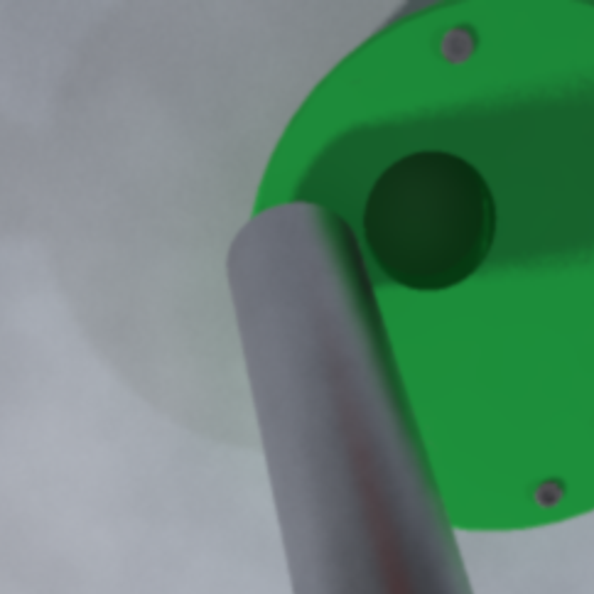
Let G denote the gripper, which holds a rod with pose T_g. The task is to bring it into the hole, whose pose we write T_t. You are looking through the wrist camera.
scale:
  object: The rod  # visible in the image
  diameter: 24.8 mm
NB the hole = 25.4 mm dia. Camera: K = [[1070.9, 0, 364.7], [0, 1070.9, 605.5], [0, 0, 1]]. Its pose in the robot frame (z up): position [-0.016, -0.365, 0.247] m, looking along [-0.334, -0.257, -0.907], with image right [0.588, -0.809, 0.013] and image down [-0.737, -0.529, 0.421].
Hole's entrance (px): (429, 222)
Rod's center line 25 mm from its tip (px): (317, 353)
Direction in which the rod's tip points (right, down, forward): [-0.20, -0.79, 0.57]
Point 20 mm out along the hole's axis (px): (437, 233)
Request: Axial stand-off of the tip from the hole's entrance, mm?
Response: Hard to tell when looking along the axis: about 0 to 20 mm. A look from the side would settle it.
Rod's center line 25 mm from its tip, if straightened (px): (286, 283)
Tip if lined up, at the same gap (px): (434, 228)
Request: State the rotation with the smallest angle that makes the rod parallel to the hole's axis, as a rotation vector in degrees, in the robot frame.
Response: [-26, 17, 0]
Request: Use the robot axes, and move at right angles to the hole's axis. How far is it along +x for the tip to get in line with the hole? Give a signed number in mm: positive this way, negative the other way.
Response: 19.9
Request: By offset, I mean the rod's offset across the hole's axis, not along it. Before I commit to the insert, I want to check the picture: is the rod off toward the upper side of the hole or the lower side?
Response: It's off toward the lower side in the picture.
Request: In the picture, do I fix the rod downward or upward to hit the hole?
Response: Fix it upward in the picture.
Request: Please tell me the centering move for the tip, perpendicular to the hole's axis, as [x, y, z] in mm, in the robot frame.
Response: [19.9, -17.2, 0.0]
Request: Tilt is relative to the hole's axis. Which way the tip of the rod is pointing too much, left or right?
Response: It points too much to the left.
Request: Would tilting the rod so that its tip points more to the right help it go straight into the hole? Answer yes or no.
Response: yes
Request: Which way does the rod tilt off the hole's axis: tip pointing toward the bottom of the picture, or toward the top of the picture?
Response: Up
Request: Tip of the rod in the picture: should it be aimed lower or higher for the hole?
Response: lower
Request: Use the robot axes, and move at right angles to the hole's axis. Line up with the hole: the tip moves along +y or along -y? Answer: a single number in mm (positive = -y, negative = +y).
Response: 17.2
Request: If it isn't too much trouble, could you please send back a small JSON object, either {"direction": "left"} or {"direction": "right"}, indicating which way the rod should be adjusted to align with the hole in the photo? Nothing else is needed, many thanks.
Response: {"direction": "right"}
